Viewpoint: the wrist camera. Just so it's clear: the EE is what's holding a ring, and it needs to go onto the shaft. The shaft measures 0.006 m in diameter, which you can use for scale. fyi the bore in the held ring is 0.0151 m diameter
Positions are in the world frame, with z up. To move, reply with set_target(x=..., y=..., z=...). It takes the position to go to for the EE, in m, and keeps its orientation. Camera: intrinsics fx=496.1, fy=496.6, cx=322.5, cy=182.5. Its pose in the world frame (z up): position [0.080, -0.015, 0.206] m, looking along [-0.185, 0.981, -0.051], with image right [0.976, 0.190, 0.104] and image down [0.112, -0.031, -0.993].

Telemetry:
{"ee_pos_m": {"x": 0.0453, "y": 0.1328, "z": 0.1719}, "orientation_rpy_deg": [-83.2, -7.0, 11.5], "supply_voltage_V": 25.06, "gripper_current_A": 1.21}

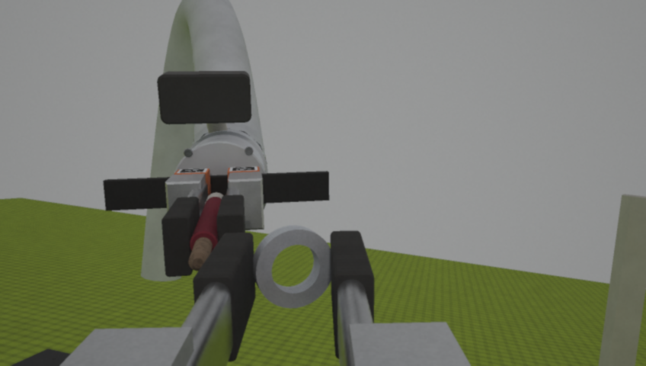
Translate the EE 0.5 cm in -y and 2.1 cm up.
set_target(x=0.0453, y=0.1278, z=0.1929)

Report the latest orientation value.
[-83.2, -7.0, 11.5]
